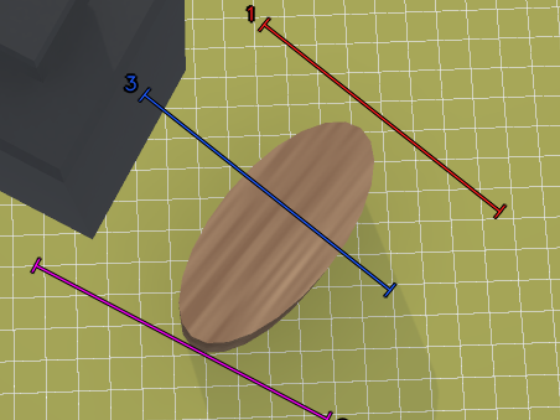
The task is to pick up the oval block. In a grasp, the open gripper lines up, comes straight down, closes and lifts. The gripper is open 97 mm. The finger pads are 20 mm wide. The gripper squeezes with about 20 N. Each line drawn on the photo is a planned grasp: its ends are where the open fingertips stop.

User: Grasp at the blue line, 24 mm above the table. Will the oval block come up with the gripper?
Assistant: Yes
